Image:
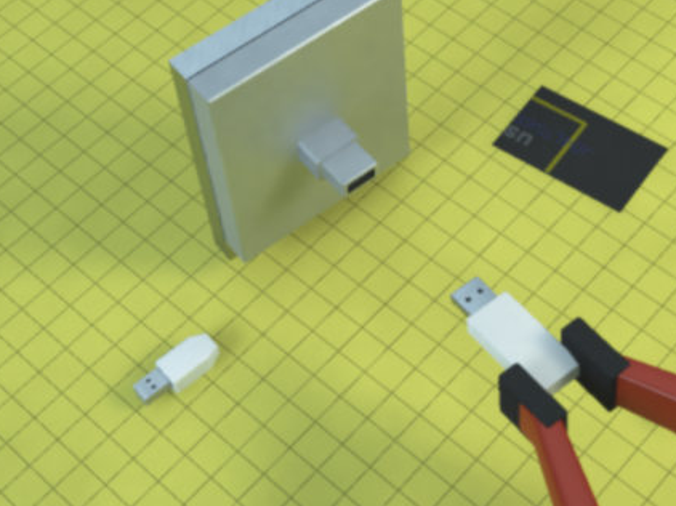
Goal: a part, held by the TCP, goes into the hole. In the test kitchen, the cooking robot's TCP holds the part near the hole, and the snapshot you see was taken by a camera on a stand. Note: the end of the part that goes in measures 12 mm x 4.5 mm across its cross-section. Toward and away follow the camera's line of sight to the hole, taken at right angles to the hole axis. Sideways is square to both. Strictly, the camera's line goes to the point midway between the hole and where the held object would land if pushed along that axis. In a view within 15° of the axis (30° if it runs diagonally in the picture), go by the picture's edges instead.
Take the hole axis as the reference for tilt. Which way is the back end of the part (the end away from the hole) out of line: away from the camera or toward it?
Toward it
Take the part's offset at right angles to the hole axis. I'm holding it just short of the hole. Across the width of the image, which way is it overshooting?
To the left.
